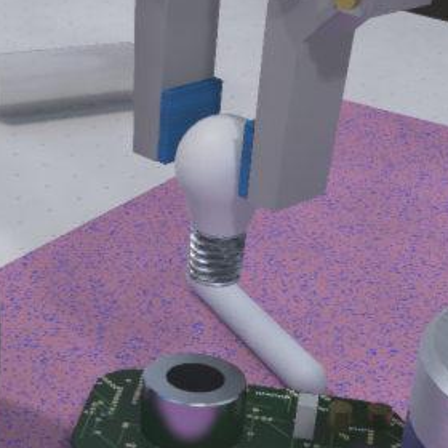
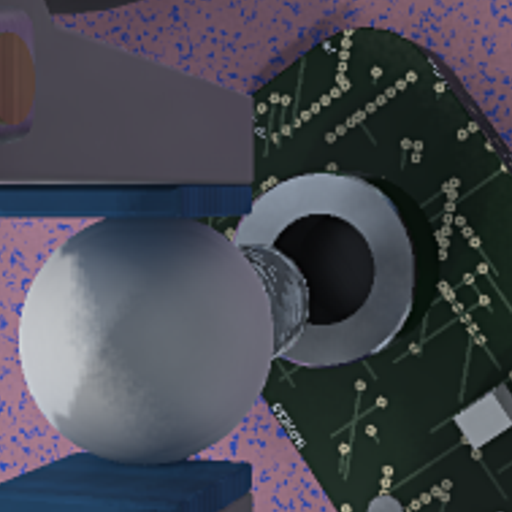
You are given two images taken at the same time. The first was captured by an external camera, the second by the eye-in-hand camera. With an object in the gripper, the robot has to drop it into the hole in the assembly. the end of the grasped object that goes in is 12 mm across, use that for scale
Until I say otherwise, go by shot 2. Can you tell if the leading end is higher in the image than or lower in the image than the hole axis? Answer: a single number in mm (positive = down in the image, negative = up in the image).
2

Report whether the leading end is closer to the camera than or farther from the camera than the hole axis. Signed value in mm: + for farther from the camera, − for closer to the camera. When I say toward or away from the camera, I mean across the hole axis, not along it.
-1

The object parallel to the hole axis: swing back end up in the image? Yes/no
yes

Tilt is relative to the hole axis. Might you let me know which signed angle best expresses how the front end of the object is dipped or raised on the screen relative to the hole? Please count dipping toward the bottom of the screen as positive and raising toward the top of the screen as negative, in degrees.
-2°
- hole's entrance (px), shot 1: [195, 377]
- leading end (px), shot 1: [213, 275]
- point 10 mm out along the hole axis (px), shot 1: [198, 337]
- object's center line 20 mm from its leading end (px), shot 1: [222, 188]
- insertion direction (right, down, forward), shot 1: [-0.07, 0.87, 0.50]
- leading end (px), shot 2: [255, 302]
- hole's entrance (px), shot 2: [320, 269]
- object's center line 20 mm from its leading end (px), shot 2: [173, 328]
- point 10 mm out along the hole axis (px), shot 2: [294, 274]
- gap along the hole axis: 26 mm
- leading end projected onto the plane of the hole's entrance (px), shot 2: [328, 284]
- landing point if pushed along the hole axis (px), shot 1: [204, 379]
